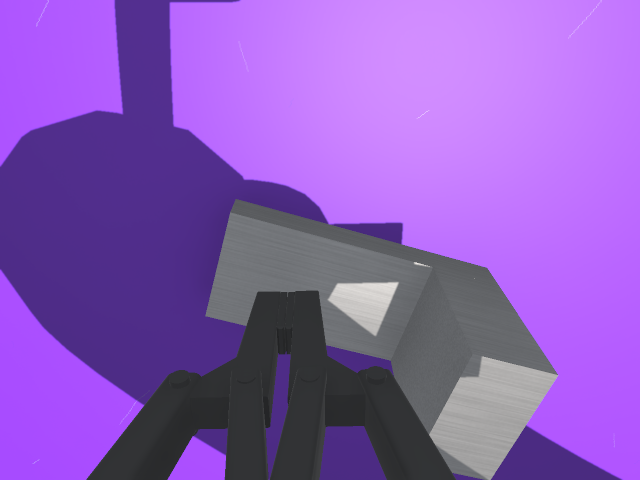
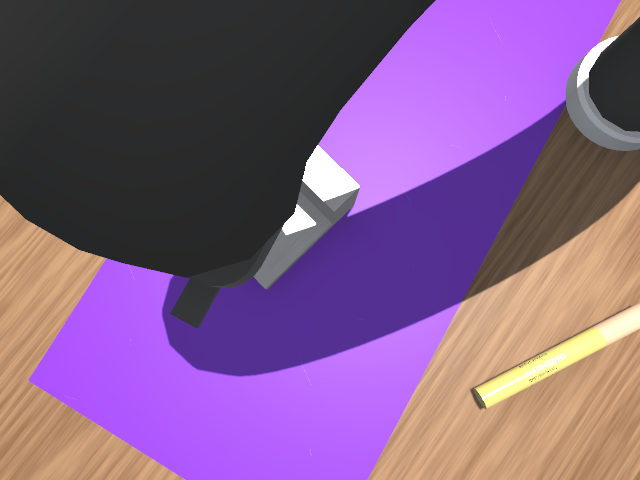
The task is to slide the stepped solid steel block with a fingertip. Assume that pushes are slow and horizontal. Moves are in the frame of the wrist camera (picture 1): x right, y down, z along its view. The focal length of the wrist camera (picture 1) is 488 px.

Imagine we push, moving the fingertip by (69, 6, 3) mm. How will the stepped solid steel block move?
It slides, and turns clockwise by about 35° (seen from above).

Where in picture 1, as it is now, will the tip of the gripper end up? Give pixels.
(508, 321)

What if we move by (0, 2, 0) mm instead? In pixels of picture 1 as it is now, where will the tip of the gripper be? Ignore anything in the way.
(288, 311)

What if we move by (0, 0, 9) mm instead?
(290, 300)
